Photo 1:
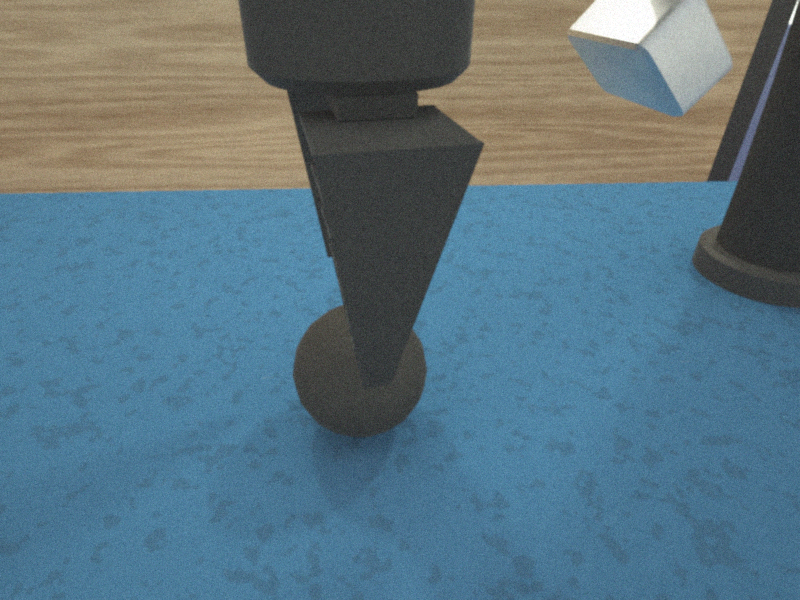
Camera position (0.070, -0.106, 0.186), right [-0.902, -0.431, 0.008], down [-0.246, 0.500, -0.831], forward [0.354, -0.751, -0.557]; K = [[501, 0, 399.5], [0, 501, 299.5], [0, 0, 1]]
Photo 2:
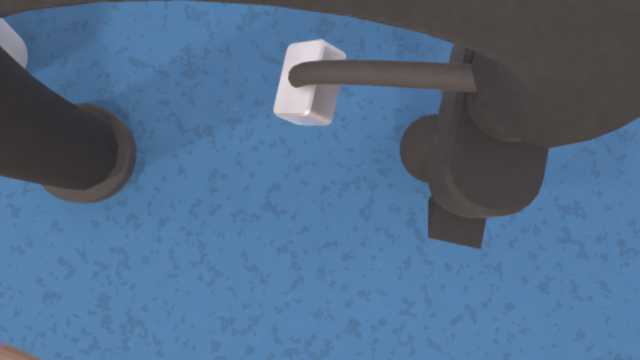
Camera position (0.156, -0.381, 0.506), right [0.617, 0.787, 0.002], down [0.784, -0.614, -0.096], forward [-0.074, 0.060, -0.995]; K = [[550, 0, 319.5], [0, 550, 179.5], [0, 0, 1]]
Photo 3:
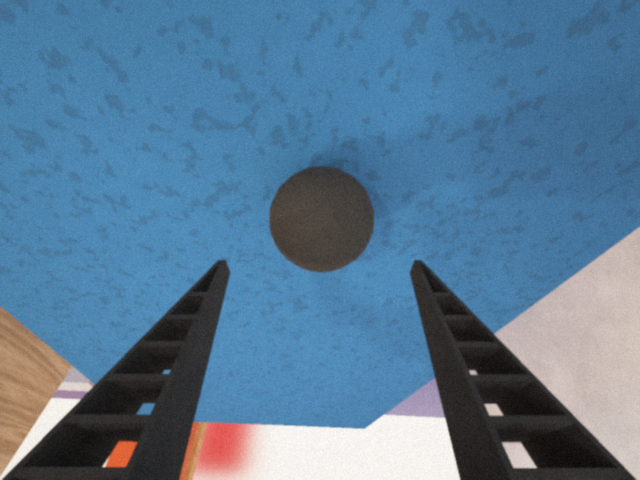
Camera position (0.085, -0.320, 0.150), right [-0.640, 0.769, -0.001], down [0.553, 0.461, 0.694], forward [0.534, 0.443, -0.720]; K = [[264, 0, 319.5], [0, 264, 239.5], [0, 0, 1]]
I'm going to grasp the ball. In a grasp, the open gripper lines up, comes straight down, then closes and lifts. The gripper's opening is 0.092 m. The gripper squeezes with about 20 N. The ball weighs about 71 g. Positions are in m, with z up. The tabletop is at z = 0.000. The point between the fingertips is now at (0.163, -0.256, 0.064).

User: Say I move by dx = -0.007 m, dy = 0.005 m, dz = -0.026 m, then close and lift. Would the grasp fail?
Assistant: No.
